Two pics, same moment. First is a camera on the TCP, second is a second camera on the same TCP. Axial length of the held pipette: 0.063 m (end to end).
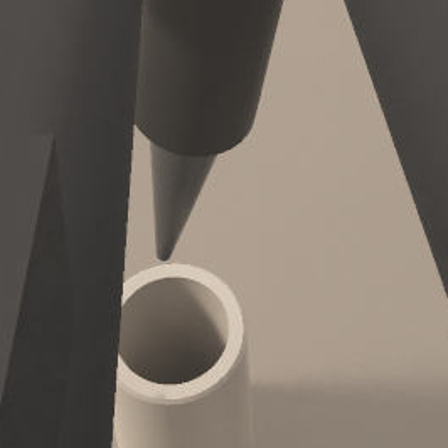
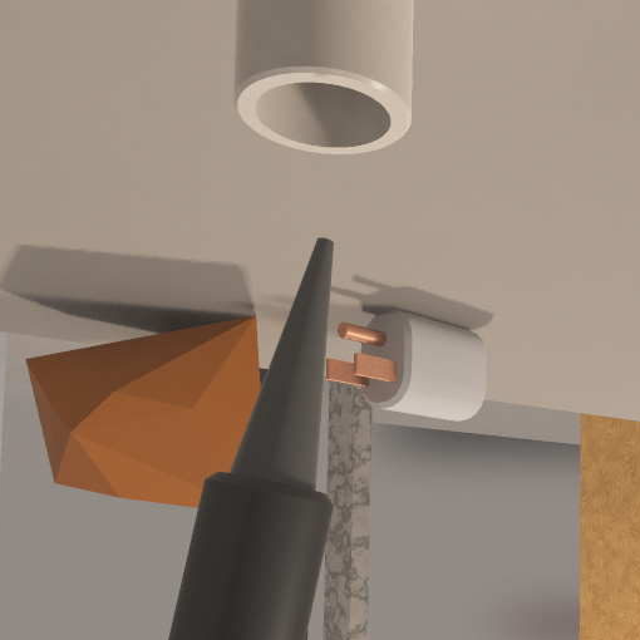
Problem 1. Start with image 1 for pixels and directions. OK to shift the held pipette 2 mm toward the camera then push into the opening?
No. Tilt the held pipette's tail end 10.2° left and 2.5° away from the camera, pivoting on its tip. Then make that move, and slide it straight in.
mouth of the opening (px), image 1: (171, 328)
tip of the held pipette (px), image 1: (163, 253)
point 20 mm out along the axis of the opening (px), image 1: (158, 227)
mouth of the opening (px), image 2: (323, 117)
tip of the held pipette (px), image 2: (325, 240)
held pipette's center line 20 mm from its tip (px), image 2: (284, 429)
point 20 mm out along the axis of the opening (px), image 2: (319, 310)
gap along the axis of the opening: 12 mm
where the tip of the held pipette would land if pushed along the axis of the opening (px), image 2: (328, 126)
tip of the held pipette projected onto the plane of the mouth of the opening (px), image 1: (171, 313)
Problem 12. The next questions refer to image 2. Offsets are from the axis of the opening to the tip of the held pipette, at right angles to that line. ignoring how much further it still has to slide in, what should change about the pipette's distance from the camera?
make it closer
